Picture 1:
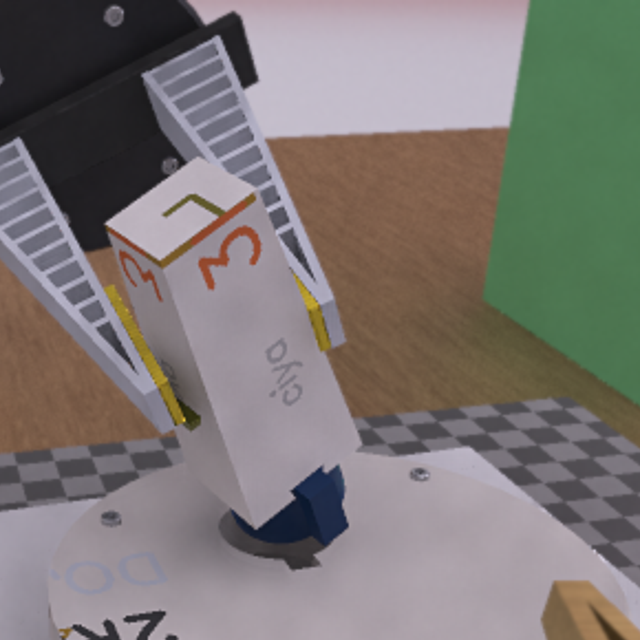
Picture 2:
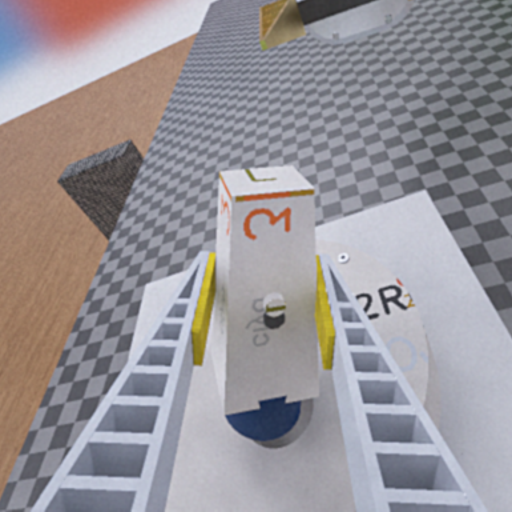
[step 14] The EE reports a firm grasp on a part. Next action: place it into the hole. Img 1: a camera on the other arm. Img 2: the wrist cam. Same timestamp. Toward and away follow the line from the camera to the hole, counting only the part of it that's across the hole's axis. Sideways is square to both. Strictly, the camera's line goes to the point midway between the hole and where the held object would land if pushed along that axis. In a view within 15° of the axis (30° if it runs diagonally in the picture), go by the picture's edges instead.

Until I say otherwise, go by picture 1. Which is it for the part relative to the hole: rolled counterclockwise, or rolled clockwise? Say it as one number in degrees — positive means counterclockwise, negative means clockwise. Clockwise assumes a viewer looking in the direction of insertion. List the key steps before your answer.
Across its leading end, its midline runs from (247, 532) to (329, 466)
Matched to the hole, that would run from (240, 523) to (337, 475)
So it's rolled about 15° counterclockwise
So: 15
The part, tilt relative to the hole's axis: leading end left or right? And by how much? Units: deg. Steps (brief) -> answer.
Leading end at (288, 499)
50 mm back along its center line: (232, 348)
If it were straight, that would be at (304, 294)
The difference has a component of 65.9 px left
At about 4.85 px/mm, that's 65.9 / 4.85 = 13.6 mm
Its back end leans asin(13.6 / 50) = 16° that way, so its leading end points right
So: Right, 16°
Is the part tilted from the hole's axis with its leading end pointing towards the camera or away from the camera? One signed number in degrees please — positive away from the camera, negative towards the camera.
23
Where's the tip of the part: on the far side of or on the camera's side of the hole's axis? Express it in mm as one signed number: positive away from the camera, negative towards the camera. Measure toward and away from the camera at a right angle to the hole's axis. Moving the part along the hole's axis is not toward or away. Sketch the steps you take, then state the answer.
Picture 1: leading end at (288, 499), hole at (276, 528)
Picture 2: leading end at (261, 407), hole at (277, 407)
Let g be the gap along the axis, d the offset away from picture 1's camera, and s the offset to the right in picture 1
s ≈ 2.4 mm
In picture 1 it looks 6.9 mm out along the axis: 0.86 g + 0.51 d = 6.9
In picture 2 it looks -4.1 mm across the axis (right is positive): -0.85 d - 0.53 s = -4.1
Solving: g = 6.1 mm, d = 3.3 mm
So: 3.3
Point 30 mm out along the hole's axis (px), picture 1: (284, 412)
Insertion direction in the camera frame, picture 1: [0.00, 0.87, 0.50]
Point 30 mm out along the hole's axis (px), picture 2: (242, 363)
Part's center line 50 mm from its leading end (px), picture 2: (263, 287)
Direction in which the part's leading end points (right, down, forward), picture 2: [0.00, 0.93, 0.38]
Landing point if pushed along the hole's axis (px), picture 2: (268, 415)
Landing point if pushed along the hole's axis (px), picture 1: (287, 521)
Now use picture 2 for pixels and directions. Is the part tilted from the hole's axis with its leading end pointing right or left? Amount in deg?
Left, 27°
